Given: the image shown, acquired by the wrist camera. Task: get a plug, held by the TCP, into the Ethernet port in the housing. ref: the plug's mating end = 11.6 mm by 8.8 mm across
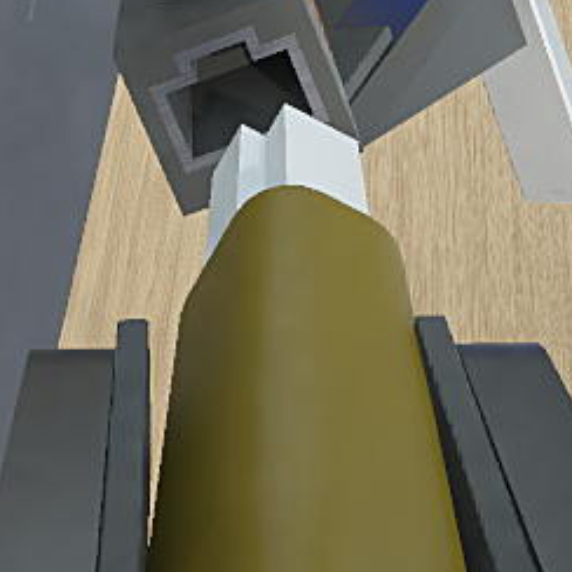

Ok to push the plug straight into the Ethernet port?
Not yet. Tilt the plug's rear end 4.6° right and 2.5° to the far side, pivoting on its tip. Roll it 41.1° clockwise, as seen from its rear end. Shift the plug 3.1 mm left and 0.6 mm to the near side. Then guide it straight in.
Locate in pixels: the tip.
(286, 178)
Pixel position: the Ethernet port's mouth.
(239, 104)
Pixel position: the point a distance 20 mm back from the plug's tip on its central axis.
(291, 342)
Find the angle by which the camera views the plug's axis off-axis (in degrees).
29.2°
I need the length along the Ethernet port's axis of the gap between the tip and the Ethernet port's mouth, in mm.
12.4 mm
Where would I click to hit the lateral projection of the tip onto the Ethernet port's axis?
(247, 176)
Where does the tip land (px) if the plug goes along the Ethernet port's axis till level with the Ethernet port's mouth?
(273, 105)
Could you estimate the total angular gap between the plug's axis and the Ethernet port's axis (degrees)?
5.2°
